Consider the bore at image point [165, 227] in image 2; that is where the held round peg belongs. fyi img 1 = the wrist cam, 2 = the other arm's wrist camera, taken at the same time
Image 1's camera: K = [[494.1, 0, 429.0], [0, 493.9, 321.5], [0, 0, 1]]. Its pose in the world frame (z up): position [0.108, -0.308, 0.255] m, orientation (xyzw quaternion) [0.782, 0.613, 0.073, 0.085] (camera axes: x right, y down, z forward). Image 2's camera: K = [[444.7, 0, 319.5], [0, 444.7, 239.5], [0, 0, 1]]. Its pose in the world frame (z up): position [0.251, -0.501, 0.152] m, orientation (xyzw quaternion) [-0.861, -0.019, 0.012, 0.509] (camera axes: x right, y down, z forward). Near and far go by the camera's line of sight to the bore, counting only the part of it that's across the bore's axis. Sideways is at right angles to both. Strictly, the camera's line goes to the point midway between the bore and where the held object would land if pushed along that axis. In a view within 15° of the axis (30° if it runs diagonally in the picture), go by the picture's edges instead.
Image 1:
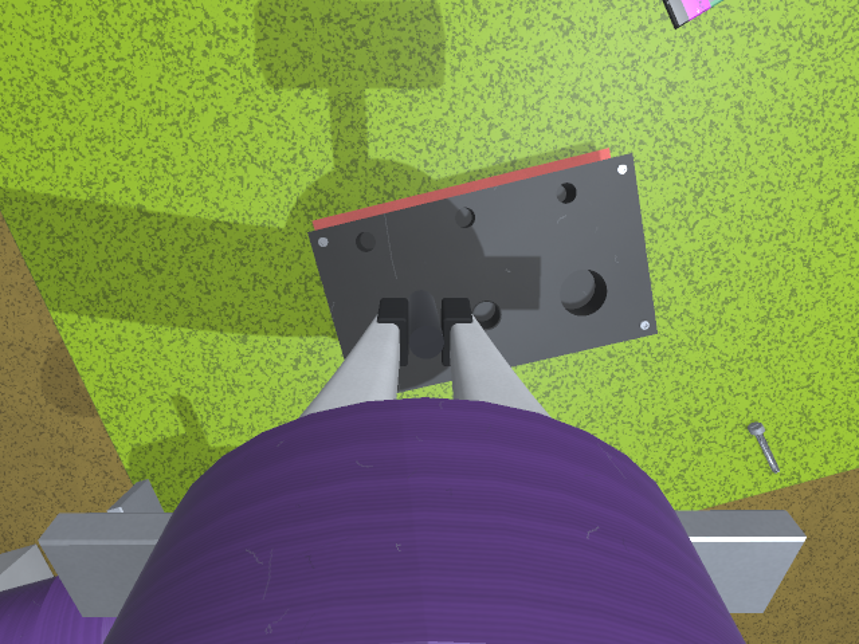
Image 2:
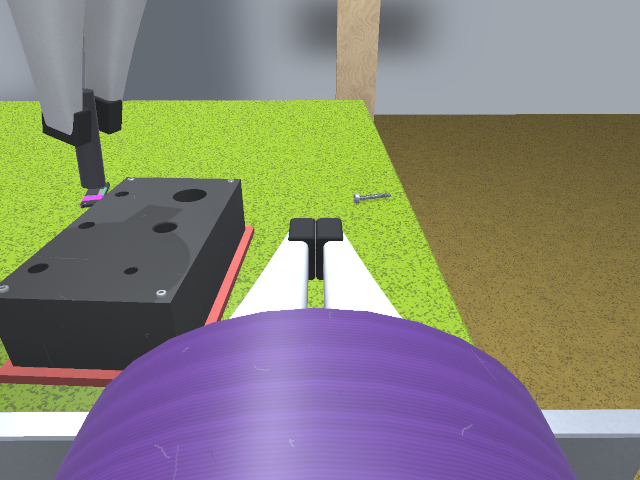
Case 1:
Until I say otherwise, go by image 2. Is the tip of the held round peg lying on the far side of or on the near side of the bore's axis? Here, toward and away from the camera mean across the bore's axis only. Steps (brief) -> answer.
Image 2: tip at (93, 184), bore at (165, 227)
Image 1: tip at (421, 303), bore at (486, 315)
Let g be the gap along the axis, d the offset away from image 2's camera, and s the offset to the right in image 2
s ≈ -27.6 mm
In image 2 it looks 23.9 mm out along the axis: 0.9 g + 0.43 d + 0.03 s = 23.9
In image 1 it looks -18.4 mm across the axis (right is positive): 0.98 d + 0.18 s = -18.4
Solving: g = 34.0 mm, d = -13.7 mm
Final answer: Near side
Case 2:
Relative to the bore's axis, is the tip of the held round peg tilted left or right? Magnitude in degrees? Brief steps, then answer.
Tip at (93, 184)
10 mm back along its center line: (90, 163)
If it were straight, that would be at (88, 163)
The difference has a component of 2.5 px right
At about 2.51 px/mm, that's 2.5 / 2.51 = 1.0 mm
Its rear end leans asin(1.0 / 10) = 6° that way, so its tip points left
Final answer: Left, 6 degrees
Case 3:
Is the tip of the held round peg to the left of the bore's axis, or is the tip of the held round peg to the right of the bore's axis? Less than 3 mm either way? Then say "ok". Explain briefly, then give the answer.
Tip at (93, 184), bore at (165, 227)
Gap along the axis ≈ 33.8 mm
Pushed straight in, it lands at (110, 249)
Its miss has a component of 57.9 px left
Scale that way ≈ 2.1 px/mm
Offset = 57.9 / 2.1 = 27.6 mm
Final answer: Left
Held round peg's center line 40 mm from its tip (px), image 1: (426, 341)
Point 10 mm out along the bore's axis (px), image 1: (489, 320)
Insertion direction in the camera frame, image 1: [-0.01, -0.22, 0.98]
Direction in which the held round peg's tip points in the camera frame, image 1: [-0.05, -0.31, 0.95]
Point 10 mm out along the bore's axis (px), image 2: (161, 210)
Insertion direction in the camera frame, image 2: [0.00, 0.88, 0.48]
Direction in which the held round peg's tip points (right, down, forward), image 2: [-0.10, 0.88, 0.46]
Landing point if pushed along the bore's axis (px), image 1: (421, 289)
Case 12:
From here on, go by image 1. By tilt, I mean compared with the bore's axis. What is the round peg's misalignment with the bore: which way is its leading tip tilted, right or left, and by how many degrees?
Left, 3 degrees
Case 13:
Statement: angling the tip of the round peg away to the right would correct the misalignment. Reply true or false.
true
